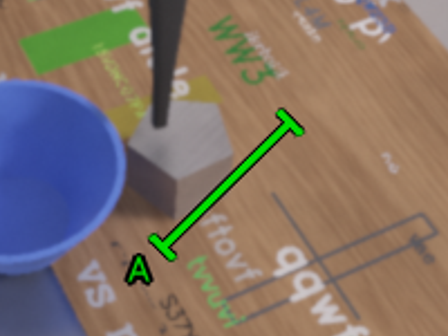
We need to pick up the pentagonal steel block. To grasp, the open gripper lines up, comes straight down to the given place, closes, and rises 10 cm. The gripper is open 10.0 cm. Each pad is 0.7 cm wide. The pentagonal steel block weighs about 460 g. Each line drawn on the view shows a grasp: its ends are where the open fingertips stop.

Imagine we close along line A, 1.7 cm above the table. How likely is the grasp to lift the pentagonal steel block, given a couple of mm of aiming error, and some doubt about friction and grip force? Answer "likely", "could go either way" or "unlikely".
unlikely
